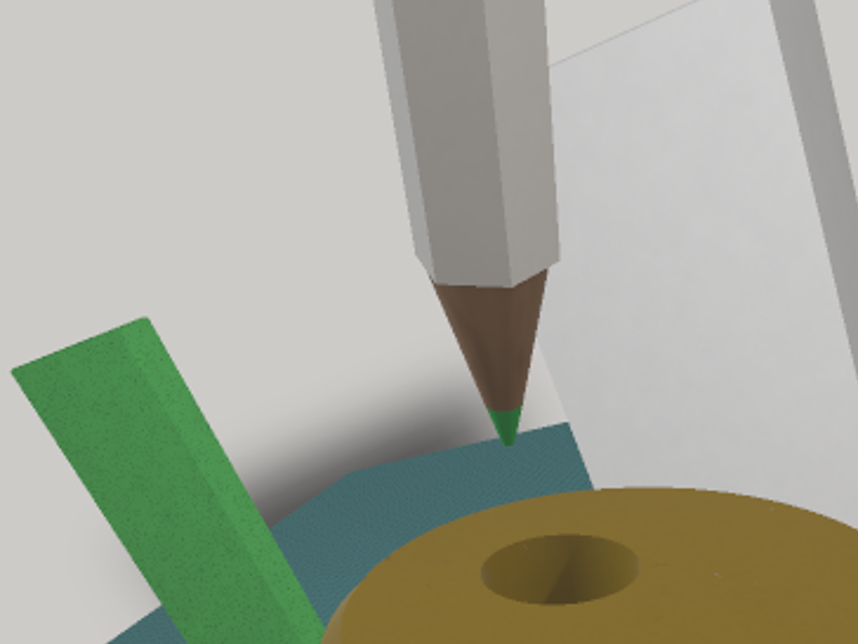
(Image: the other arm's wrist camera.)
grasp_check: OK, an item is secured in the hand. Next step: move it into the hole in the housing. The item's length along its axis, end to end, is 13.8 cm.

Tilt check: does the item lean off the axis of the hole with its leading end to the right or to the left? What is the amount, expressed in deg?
right, 1°

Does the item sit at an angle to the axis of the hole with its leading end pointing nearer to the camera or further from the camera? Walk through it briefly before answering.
If it were straight, the item would be seen about 72° from end-on
It's seen about 58° from end-on
Its rear end leans 72 - 58 = 14° nearer to the camera, so its leading end points further from the camera
Final answer: further
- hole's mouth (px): [560, 567]
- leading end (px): [508, 442]
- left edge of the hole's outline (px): [480, 572]
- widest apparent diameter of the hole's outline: 160 px
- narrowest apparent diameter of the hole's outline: 70 px
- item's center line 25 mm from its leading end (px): [469, 100]
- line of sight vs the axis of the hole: 64°
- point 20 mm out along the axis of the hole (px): [545, 331]
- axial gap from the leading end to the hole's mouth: 11.3 mm
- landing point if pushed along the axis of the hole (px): [519, 567]
